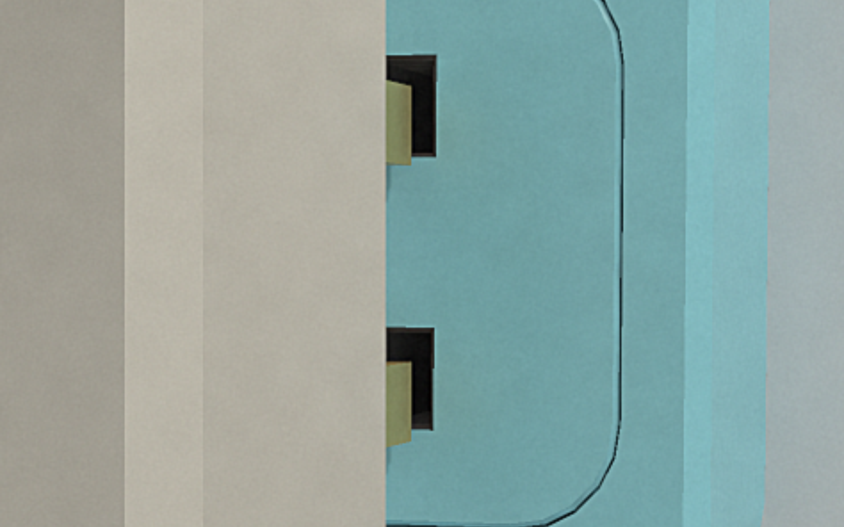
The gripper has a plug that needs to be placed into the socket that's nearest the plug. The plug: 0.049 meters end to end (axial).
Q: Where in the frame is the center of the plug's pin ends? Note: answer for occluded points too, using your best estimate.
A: (390, 264)
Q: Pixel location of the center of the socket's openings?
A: (399, 242)
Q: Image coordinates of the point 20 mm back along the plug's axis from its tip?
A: (272, 264)
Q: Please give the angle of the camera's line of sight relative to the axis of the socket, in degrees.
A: 22.9
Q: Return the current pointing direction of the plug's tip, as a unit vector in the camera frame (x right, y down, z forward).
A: [0.15, 0.00, 0.99]
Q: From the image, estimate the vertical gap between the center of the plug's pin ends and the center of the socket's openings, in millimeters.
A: 1.3
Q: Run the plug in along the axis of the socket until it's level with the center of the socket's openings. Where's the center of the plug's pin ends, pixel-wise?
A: (396, 264)
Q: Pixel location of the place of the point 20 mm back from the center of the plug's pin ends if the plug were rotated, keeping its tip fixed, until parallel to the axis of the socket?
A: (272, 264)
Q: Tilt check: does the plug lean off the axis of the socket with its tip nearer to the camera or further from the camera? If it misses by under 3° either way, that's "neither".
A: neither
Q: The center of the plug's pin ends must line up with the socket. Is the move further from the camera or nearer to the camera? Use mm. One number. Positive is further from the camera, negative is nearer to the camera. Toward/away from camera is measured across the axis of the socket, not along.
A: -0.3
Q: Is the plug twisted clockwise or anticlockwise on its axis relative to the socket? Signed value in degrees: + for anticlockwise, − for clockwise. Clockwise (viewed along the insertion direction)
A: 0.6
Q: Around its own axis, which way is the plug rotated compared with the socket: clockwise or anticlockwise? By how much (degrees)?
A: 0.6° anticlockwise
